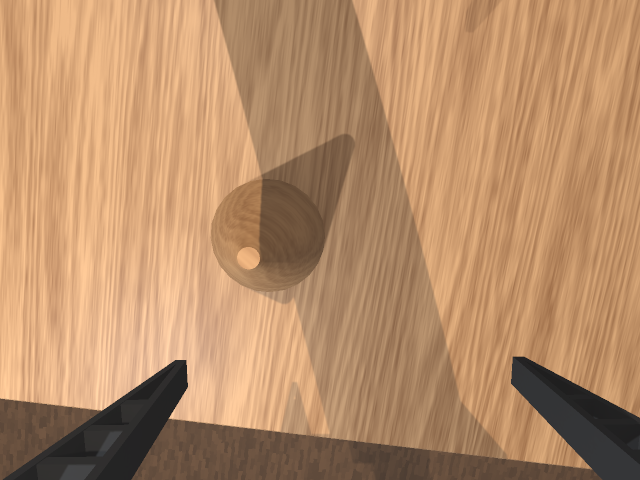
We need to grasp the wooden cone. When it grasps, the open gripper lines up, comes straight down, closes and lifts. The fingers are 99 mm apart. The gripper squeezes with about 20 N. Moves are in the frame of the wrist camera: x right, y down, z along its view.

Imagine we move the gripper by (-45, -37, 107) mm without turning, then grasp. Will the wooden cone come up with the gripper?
Yes.
